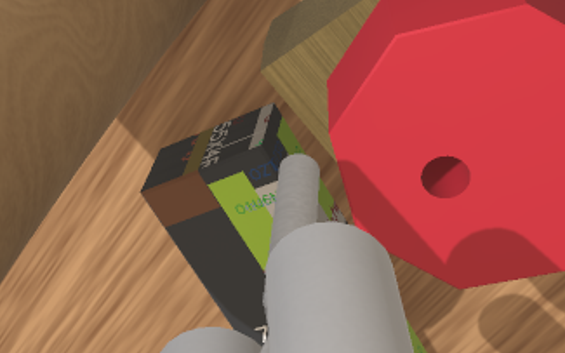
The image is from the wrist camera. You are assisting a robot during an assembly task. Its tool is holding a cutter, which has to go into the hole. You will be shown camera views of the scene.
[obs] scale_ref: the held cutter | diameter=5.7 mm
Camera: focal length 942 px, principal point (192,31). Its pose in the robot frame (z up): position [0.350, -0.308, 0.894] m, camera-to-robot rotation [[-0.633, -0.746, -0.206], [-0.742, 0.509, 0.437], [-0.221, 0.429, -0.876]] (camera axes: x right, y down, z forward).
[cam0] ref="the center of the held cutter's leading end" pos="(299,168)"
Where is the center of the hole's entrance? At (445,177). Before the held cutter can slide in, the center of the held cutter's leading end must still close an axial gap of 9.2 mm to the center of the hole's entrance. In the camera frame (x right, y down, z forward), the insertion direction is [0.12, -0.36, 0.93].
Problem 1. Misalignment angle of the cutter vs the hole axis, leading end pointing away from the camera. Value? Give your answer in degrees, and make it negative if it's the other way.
-6
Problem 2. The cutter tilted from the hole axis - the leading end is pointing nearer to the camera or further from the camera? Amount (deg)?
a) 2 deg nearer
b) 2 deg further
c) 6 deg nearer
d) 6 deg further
c
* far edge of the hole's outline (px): (447,198)
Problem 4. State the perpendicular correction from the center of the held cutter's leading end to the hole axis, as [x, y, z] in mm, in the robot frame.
[-18.1, -13.5, -1.9]
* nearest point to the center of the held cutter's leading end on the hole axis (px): (454,209)
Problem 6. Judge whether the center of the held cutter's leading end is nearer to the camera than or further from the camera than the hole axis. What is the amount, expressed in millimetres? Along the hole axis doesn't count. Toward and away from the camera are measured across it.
9 mm nearer
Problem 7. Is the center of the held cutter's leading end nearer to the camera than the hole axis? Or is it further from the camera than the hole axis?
nearer
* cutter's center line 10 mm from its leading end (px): (295,211)
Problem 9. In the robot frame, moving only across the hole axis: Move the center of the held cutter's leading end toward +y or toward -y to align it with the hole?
-y
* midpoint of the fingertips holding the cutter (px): (270,322)
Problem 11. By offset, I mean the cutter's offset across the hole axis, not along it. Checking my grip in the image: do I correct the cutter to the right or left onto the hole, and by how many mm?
Right, 21 mm
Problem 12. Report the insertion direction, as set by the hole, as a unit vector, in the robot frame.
[0.00, 0.14, -0.99]
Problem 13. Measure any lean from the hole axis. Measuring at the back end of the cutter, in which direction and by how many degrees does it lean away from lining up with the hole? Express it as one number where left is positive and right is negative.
+3°
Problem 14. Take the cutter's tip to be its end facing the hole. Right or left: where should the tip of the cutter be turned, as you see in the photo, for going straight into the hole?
left
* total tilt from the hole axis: 7 deg
